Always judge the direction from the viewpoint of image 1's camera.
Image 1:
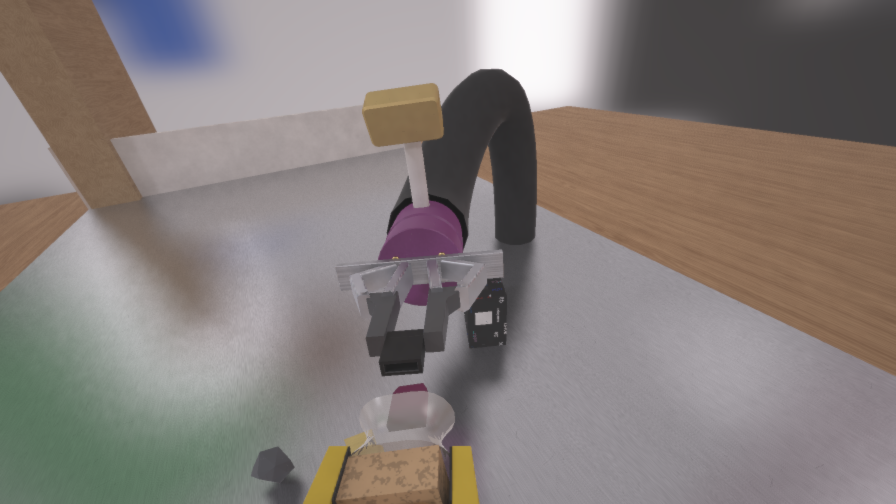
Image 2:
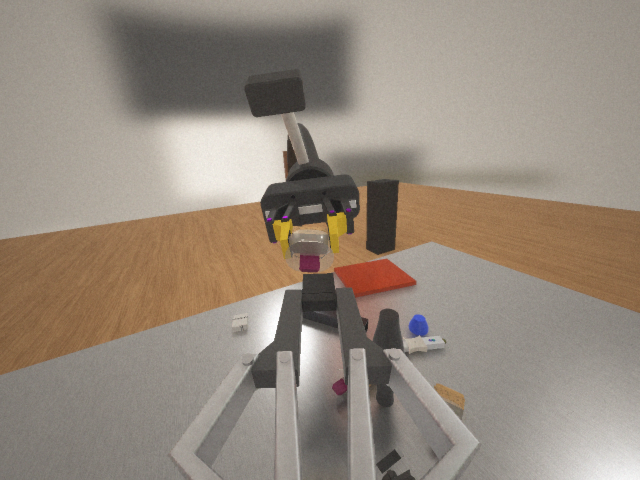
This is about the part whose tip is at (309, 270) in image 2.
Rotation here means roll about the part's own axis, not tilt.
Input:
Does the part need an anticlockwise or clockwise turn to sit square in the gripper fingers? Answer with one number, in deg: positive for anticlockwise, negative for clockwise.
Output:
-10

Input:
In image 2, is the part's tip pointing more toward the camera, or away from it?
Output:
toward
